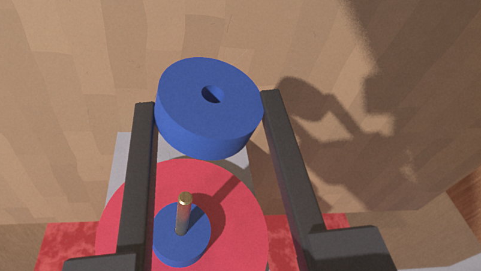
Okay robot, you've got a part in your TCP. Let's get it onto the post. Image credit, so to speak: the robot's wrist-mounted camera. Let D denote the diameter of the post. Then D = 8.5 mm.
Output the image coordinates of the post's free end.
[185, 197]
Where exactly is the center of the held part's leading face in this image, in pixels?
[204, 117]
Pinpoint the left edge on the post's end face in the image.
[179, 196]
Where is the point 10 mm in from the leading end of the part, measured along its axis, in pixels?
[210, 101]
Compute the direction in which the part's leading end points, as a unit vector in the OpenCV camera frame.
[-0.26, 0.61, 0.74]
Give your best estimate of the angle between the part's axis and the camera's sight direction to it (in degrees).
41°
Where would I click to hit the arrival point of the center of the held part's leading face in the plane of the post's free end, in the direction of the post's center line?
[191, 194]
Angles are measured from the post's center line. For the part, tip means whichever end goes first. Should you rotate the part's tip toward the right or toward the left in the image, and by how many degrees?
Toward the right, 8°
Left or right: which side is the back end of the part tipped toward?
Right
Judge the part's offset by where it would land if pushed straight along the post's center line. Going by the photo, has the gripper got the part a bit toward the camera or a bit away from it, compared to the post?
A bit away from the camera, 2.0 mm.
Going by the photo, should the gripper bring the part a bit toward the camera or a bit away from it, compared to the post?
A bit toward the camera, 2.0 mm.
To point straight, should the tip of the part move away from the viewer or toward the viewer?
toward
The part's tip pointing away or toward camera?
away
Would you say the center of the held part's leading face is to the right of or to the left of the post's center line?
Right
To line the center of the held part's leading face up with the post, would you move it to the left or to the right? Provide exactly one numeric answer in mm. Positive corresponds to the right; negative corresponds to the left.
-3.3
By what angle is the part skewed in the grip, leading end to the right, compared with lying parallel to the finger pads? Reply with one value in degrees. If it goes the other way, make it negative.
-18
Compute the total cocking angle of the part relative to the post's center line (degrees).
8°
